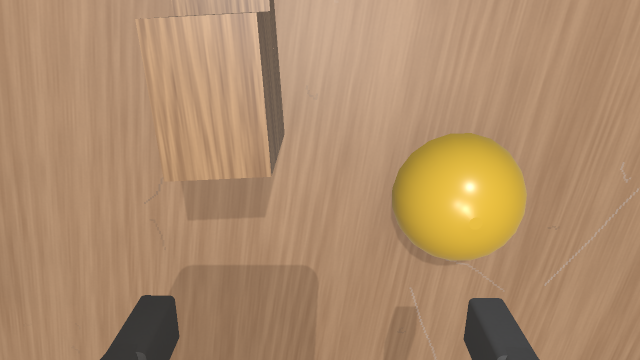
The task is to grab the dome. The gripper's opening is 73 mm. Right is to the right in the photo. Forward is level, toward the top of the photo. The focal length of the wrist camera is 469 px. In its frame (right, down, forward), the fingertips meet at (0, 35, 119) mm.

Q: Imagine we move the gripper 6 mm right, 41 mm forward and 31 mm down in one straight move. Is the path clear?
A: No
